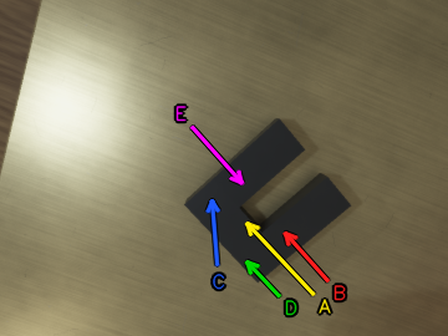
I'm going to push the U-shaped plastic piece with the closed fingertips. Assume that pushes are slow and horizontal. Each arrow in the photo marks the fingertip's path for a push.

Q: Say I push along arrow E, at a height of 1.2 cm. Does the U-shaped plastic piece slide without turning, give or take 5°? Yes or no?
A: Yes
